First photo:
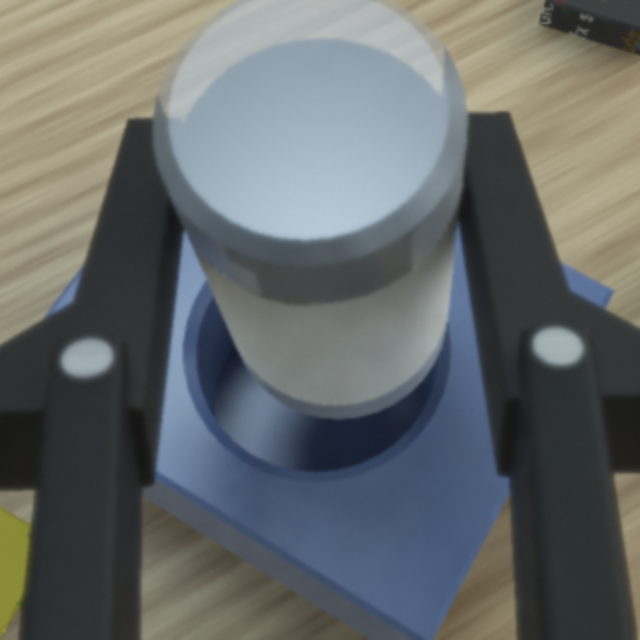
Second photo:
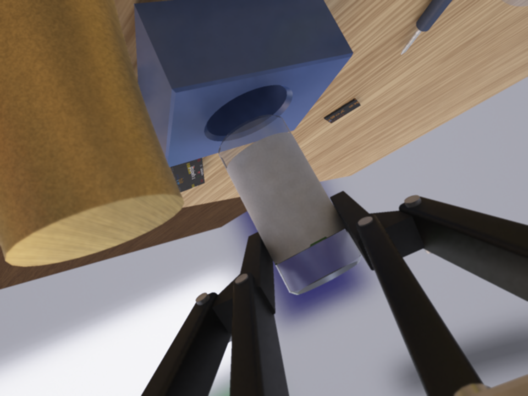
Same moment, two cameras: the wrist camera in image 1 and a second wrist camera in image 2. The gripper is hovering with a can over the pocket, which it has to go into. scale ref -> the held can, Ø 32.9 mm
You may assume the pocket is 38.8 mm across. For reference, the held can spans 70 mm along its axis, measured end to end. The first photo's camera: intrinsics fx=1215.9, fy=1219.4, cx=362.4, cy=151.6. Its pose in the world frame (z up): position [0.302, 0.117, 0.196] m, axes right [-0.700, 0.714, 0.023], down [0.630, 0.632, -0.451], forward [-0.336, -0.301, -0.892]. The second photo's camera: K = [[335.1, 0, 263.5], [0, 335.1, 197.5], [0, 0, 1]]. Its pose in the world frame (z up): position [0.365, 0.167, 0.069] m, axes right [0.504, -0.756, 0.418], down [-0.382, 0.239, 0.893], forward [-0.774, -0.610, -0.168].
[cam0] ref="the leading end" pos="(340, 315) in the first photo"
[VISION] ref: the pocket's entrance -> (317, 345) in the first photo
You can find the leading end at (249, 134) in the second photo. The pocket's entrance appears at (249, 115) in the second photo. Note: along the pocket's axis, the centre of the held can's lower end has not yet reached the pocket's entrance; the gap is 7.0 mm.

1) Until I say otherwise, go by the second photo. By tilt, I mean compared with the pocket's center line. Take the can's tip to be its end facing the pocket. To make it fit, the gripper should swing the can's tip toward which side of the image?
Right
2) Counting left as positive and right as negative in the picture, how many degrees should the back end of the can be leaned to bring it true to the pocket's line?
3°
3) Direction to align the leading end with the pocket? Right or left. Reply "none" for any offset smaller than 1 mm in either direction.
Right
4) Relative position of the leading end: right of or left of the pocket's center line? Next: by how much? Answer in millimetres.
3.5 mm left
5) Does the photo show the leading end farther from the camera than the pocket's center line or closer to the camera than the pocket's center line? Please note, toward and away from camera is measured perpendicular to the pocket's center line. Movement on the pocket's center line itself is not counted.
Farther
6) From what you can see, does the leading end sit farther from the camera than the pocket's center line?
Yes
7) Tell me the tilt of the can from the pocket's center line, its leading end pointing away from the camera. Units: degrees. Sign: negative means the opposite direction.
2
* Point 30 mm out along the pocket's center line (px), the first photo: (314, 277)
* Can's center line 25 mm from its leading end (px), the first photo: (331, 259)
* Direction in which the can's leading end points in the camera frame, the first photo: [0.03, 0.43, 0.90]
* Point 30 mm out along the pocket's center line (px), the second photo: (278, 175)
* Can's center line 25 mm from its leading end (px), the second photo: (275, 182)
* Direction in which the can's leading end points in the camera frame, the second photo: [-0.46, -0.87, 0.20]
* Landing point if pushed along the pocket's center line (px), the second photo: (243, 121)
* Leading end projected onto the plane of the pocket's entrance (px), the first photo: (340, 330)
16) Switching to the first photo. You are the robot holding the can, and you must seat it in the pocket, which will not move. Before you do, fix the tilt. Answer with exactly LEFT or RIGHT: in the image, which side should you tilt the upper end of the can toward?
RIGHT
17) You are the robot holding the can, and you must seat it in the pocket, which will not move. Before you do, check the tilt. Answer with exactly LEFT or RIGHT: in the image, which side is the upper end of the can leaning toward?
LEFT
